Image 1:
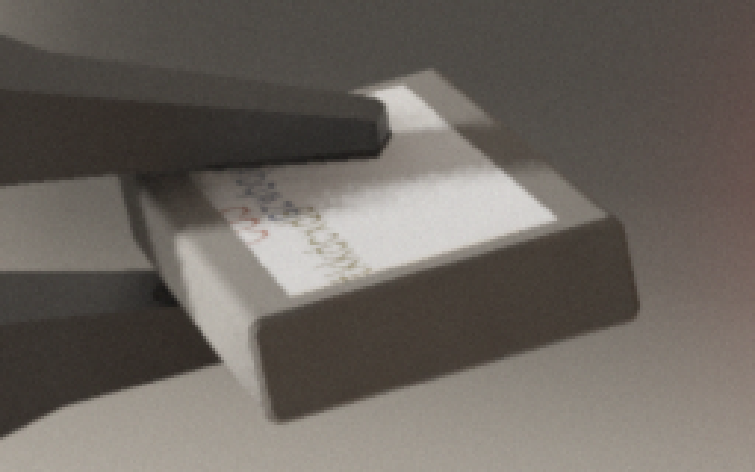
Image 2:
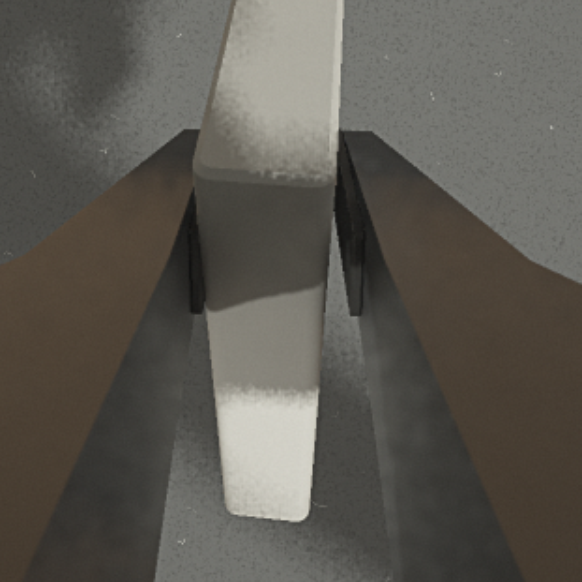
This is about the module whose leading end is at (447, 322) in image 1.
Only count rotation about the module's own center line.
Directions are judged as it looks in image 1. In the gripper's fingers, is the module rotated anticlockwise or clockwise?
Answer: Anticlockwise

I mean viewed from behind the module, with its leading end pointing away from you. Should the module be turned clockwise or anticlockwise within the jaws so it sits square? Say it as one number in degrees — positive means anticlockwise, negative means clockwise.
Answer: +5
